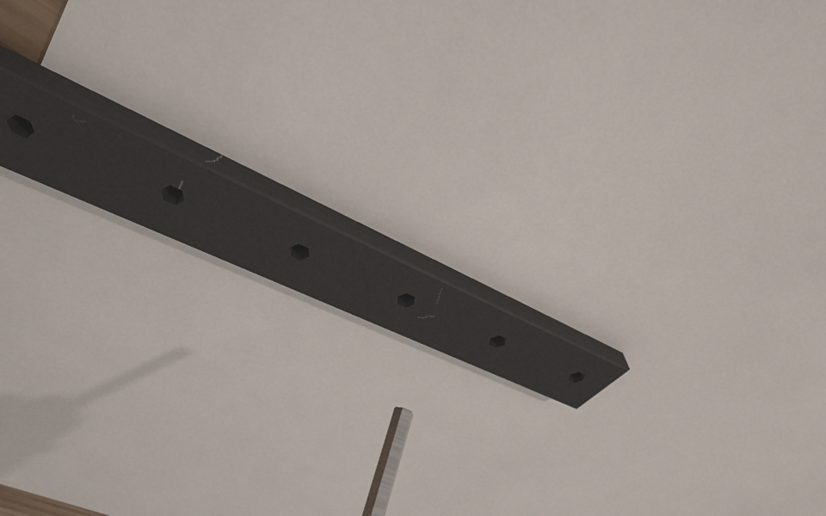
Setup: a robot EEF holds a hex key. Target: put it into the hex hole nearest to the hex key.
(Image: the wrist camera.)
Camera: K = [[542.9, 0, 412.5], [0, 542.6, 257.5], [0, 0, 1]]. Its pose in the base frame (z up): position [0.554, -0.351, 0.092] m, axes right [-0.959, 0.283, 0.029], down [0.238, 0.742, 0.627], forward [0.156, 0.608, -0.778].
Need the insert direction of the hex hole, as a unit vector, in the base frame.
[0.00, 0.00, -1.00]
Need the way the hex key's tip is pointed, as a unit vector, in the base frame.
[-0.39, -0.27, -0.88]
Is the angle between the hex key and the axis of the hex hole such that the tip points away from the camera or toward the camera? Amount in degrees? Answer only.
toward, 22°
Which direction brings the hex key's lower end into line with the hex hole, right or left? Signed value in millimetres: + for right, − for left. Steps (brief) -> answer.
Tip at [404, 410], hex hole at [406, 300]
Gap along the axis ≈ 29.9 mm
Pushed straight in, it lands at [402, 291]
Its miss has a component of 3.9 px left
Scale that way ≈ 4.64 px/mm
Offset = 3.9 / 4.64 = 0.8 mm
=> +0.8
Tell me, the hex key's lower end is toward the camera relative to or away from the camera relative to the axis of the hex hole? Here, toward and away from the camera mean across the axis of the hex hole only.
toward
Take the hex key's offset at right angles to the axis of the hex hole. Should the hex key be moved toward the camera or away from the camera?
away from the camera
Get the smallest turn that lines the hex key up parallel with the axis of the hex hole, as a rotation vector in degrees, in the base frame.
[16, -23, 0]
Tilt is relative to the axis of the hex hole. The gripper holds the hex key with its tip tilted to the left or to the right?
The tip is tilted to the right.
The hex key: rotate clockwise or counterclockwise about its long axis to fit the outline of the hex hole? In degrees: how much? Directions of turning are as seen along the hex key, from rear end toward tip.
clockwise, 7°
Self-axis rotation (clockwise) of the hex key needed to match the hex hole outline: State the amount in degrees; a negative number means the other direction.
+7
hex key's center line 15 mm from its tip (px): [377, 502]
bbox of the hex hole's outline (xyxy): [397, 293, 414, 307]
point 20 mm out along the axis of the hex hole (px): [408, 373]
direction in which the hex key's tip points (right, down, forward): [0.28, -0.84, 0.46]
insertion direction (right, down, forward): [-0.03, -0.63, 0.78]
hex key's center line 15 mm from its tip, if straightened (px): [405, 494]
